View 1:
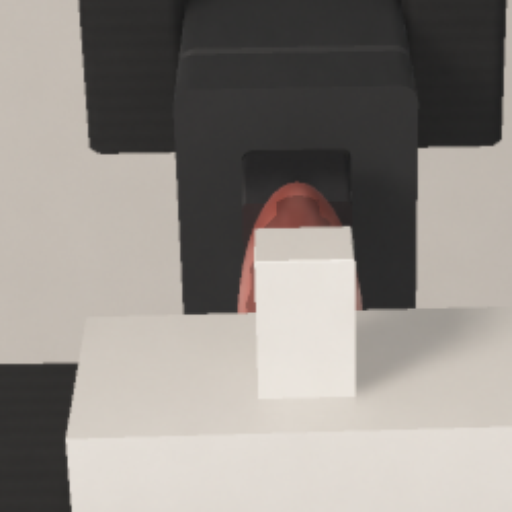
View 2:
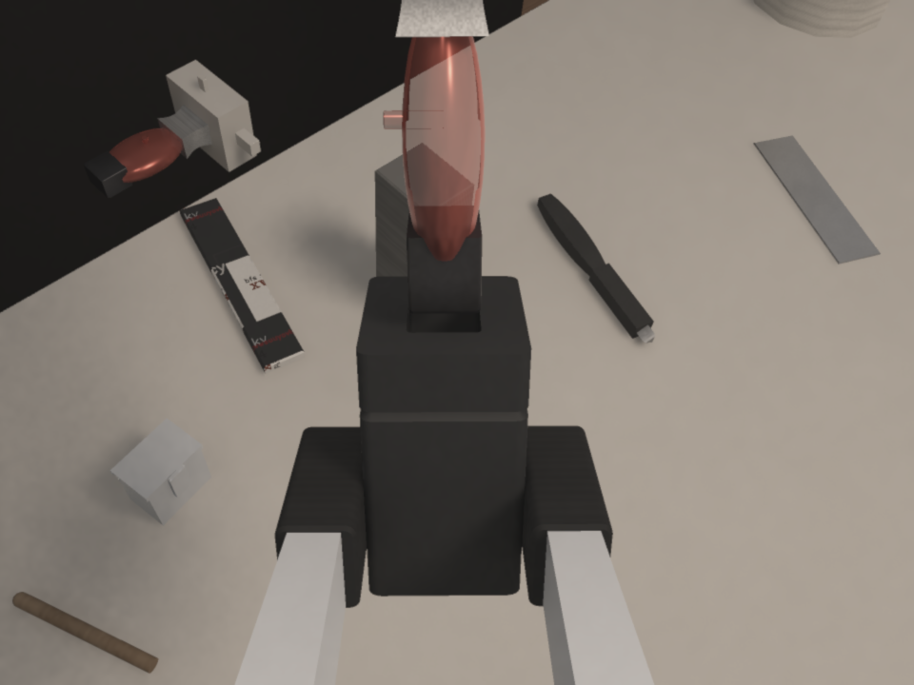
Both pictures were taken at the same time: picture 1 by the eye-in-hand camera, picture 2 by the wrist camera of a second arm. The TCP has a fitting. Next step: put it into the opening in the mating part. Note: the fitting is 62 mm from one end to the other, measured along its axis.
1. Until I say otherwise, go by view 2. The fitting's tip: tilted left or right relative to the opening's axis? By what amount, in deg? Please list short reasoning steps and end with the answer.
Tip at (444, 294)
30 mm back along its center line: (442, 68)
If it were straight, that would be at (444, 68)
The difference has a component of 1.6 px left
At about 8.22 px/mm, that's 1.6 / 8.22 = 0.2 mm
Its rear end leans asin(0.2 / 30) = 0° that way
Answer: 0°
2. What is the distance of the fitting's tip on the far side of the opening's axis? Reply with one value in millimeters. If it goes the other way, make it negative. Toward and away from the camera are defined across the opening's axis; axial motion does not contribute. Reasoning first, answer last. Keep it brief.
View 2: tip at (444, 294), opening at (443, 311)
View 1: tip at (296, 213), opening at (298, 214)
Let g be the gap along the axis, d the offset away from view 2's camera, and s the offset to the right in view 2
s ≈ 0.2 mm
In view 2 it looks 2.3 mm out along the axis: 0.91 g + 0.42 d = 2.3
In view 1 it looks 0.0 mm out along the axis: 0.45 g + 0.89 d = 0.0
Solving: g = 3.3 mm, d = -1.7 mm
Answer: -1.7
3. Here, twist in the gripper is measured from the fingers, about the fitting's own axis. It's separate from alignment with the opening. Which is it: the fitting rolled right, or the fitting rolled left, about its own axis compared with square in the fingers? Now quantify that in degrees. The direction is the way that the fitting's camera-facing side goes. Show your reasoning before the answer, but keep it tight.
Across its tip, its midline runs from (411, 294) to (477, 294)
Square in the fingers, that would run from (411, 294) to (477, 294)
So it's rolled about 0°
Answer: 0°
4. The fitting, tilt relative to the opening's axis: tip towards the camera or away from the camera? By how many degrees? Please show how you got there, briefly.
Tip at (444, 294)
30 mm back along its center line: (442, 68)
If it were straight, that would be at (444, 68)
The difference has a component of 0.0 px towards the camera
At about 1.41 px/mm, that's 0.0 / 1.41 = 0.0 mm
Its rear end leans asin(0.0 / 30) = 0° that way
Answer: 0°
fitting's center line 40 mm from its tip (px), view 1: (305, 458)
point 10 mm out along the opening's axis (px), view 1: (299, 264)
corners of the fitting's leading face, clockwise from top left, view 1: (245, 154), (344, 152), (345, 270), (249, 272)
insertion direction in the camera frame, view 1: [-0.04, -0.43, 0.90]
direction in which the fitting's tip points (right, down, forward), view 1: [-0.04, -0.43, 0.90]
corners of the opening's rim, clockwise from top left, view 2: (409, 292), (478, 292), (481, 332), (406, 332)
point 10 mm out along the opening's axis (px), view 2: (443, 244)
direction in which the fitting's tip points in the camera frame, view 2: [0.00, 0.89, 0.45]
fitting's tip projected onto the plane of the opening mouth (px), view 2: (444, 316)
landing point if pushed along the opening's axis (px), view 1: (296, 197)
